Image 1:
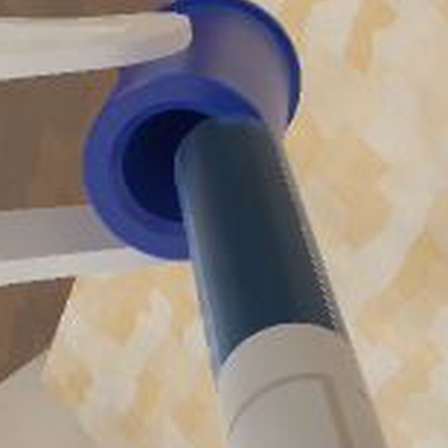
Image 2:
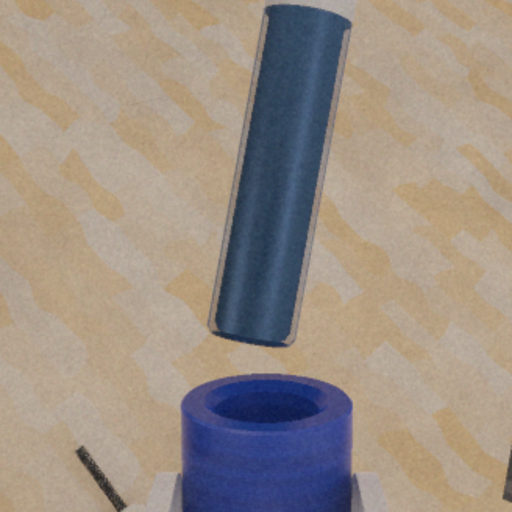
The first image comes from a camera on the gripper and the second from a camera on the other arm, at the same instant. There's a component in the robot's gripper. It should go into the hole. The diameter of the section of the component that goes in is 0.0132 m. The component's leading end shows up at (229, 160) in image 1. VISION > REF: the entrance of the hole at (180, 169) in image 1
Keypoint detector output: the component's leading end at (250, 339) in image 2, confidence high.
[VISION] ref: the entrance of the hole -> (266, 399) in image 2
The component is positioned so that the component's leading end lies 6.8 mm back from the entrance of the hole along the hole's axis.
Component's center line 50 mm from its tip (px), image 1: (292, 398)
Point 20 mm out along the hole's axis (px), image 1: (163, 222)
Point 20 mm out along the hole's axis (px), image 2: (266, 260)
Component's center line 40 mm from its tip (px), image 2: (298, 71)
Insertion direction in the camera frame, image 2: [0.00, 0.99, 0.16]
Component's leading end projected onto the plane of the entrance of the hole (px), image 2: (250, 383)
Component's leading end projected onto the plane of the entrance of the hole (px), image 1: (233, 144)
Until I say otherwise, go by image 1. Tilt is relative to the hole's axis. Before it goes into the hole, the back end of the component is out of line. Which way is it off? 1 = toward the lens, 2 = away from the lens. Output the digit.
2
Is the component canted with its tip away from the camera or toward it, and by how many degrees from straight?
Tip toward the camera, 6°
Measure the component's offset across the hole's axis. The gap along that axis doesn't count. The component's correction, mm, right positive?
-5.3 mm
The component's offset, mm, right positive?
5.3 mm
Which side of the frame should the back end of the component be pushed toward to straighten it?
Left
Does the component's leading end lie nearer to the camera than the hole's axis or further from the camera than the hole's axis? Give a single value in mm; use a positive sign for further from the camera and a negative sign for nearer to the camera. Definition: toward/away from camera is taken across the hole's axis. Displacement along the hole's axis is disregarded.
-4.9
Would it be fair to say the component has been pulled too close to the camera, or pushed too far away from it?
pulled
